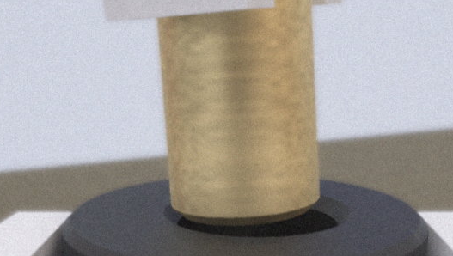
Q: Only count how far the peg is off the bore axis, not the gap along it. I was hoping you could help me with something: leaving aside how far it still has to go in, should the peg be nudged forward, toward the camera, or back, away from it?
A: back
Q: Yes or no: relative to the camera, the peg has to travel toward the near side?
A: No
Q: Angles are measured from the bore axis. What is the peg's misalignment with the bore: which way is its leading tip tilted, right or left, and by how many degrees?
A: Right, 3 degrees
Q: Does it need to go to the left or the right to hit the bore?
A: right
